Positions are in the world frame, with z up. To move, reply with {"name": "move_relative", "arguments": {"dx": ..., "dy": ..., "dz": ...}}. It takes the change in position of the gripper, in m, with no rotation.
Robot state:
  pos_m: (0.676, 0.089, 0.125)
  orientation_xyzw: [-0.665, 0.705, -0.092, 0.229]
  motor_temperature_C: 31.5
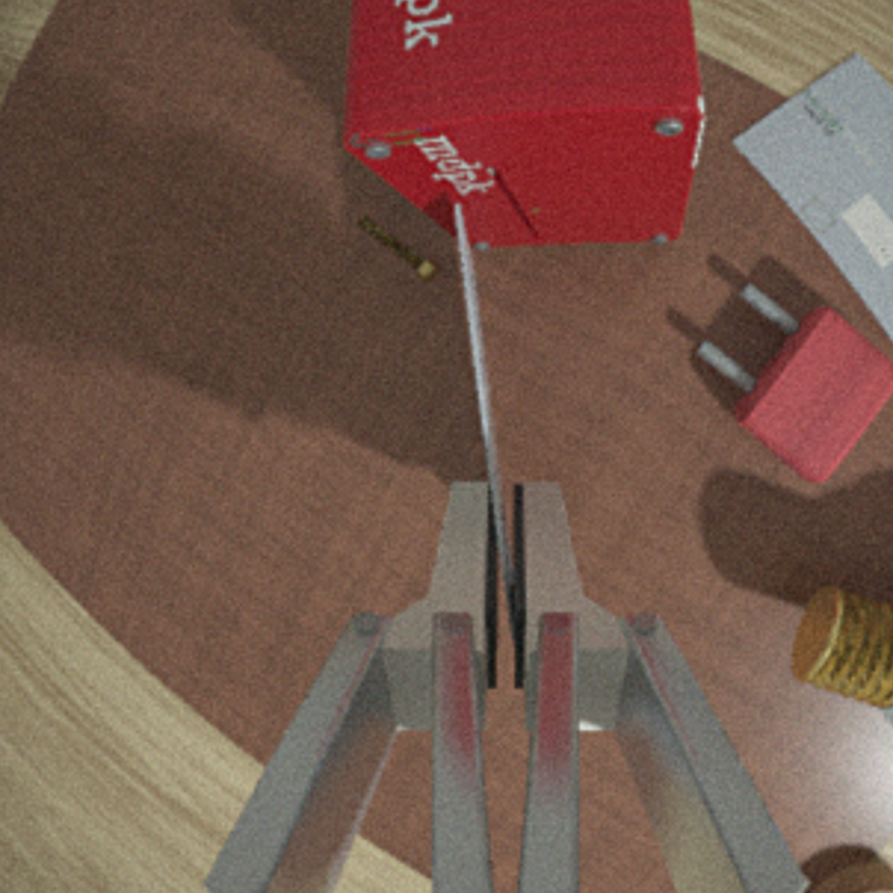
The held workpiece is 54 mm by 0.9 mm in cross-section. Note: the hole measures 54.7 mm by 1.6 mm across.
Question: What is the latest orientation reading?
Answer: [-0.665, 0.705, -0.092, 0.229]
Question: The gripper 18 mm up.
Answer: {"name": "move_relative", "arguments": {"dx": 0.000, "dy": 0.000, "dz": 0.018}}
